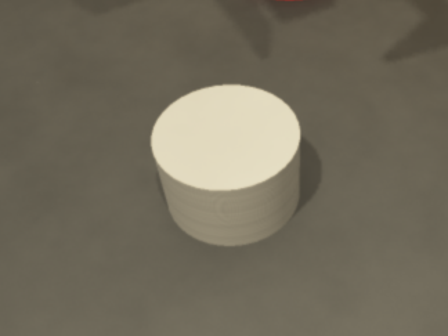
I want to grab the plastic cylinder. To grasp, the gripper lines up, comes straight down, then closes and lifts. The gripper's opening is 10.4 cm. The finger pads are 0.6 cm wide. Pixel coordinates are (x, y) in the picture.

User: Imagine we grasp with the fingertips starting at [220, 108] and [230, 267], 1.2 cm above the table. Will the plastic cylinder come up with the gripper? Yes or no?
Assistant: Yes
